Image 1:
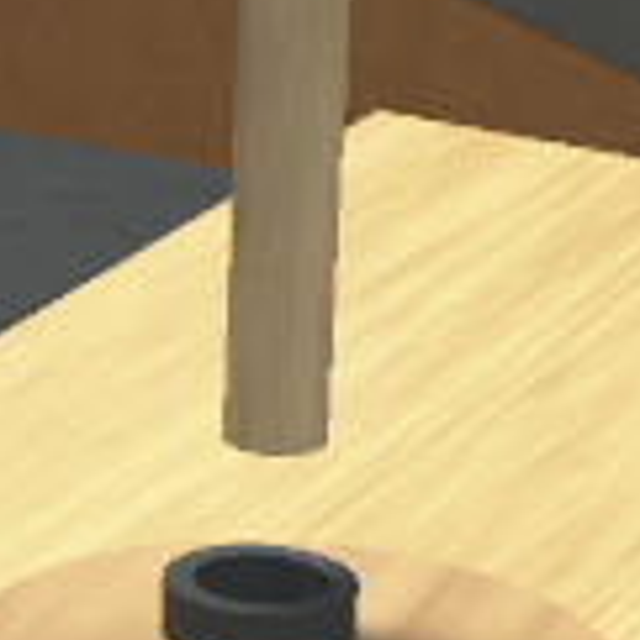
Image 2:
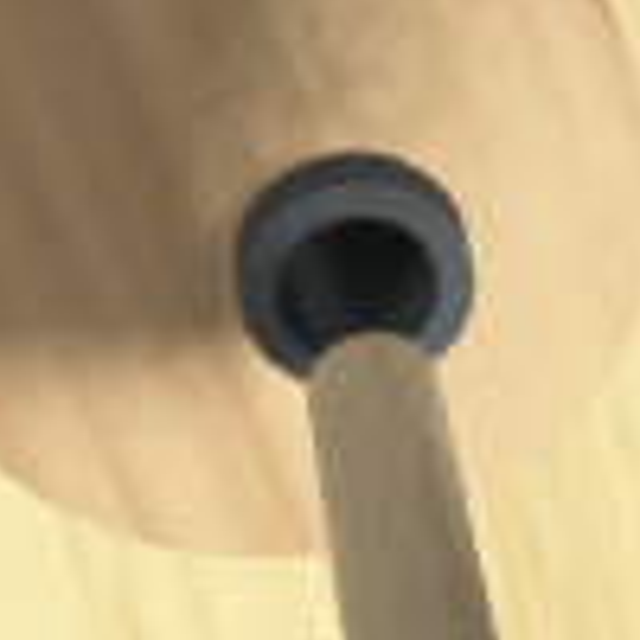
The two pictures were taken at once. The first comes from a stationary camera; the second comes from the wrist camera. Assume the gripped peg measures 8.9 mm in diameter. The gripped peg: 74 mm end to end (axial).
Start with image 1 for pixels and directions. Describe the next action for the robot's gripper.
It's lined up and straight, so slide it straight in.
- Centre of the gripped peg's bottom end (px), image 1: (275, 438)
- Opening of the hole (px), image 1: (261, 578)
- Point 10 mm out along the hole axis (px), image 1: (266, 467)
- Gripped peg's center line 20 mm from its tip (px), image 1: (285, 206)
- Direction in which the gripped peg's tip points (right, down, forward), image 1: [-0.06, 0.88, 0.47]
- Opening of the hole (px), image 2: (357, 290)
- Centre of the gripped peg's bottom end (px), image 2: (373, 392)
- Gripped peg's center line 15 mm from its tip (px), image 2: (397, 517)
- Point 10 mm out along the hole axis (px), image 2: (370, 363)
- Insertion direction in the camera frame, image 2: [0.04, -0.51, 0.86]
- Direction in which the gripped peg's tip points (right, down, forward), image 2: [0.03, -0.51, 0.86]
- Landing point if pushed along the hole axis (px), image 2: (356, 300)
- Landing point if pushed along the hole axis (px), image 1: (267, 576)
